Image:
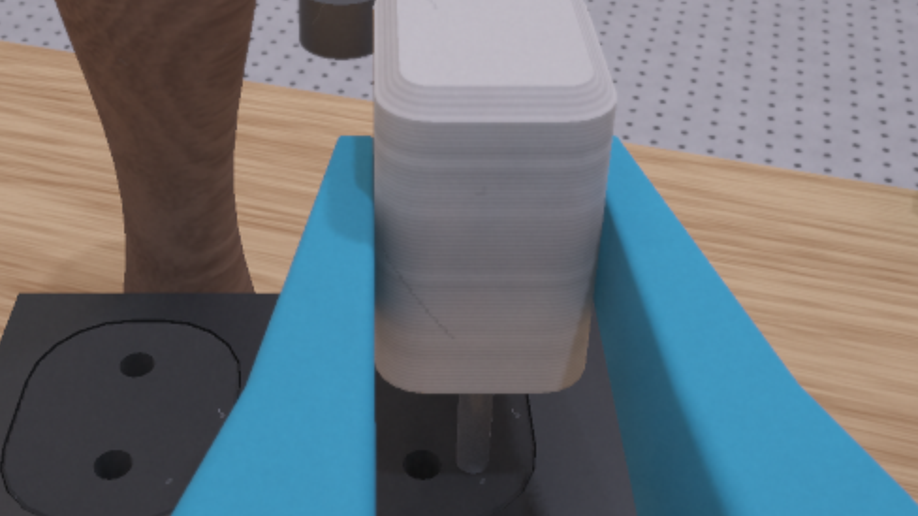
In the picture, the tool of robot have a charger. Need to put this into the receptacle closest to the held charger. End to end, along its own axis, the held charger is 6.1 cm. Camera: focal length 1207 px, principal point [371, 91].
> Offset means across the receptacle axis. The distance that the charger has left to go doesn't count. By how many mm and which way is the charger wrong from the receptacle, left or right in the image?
6.6 mm right
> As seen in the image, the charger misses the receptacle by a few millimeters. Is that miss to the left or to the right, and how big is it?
To the right, 6.6 mm
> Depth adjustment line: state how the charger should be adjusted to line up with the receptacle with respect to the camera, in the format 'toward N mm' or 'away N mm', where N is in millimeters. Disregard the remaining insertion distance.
toward 0.6 mm
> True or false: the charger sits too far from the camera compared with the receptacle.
True
